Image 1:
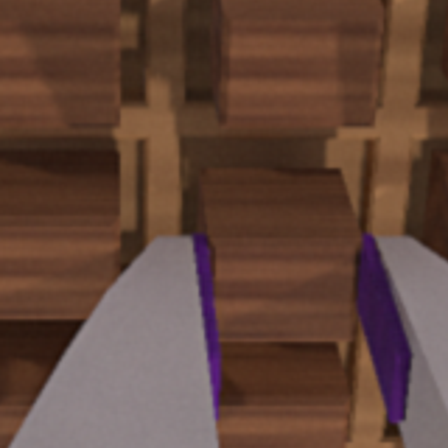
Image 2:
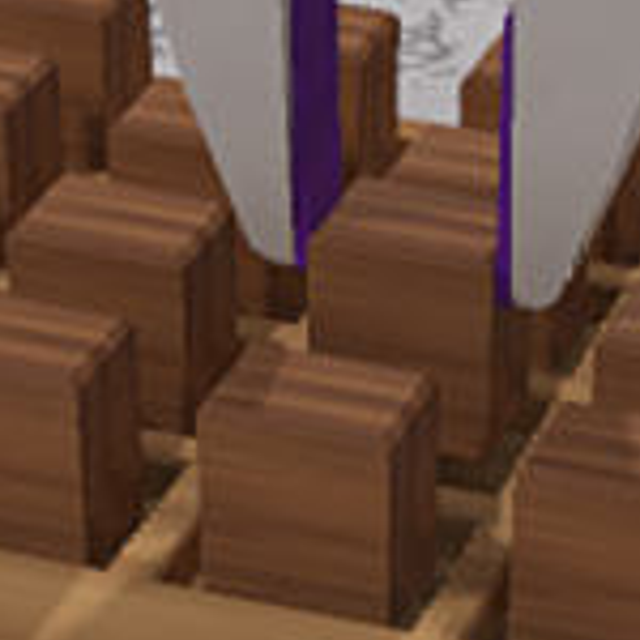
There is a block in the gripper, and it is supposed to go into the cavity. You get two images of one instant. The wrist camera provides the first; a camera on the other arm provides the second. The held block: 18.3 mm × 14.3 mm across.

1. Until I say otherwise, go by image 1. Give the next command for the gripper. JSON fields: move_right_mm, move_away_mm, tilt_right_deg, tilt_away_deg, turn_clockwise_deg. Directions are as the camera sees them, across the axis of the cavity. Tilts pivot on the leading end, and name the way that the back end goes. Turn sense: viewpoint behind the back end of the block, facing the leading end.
{"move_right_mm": 1.3, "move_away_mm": 0.1, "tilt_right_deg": 0, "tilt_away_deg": 0, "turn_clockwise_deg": 0}
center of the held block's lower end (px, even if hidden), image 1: (266, 214)
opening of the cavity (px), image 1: (275, 212)
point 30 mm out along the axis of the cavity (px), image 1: (300, 326)
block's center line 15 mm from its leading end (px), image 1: (277, 267)
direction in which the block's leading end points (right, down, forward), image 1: [0.00, -0.48, 0.88]
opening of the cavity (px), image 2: (407, 421)
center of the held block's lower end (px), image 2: (420, 420)
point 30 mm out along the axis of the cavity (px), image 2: (410, 136)
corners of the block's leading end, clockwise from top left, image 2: (362, 377), (517, 406), (480, 465), (320, 435)
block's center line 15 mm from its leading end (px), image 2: (421, 282)
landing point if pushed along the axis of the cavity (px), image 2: (420, 422)
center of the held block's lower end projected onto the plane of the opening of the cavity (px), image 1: (266, 214)
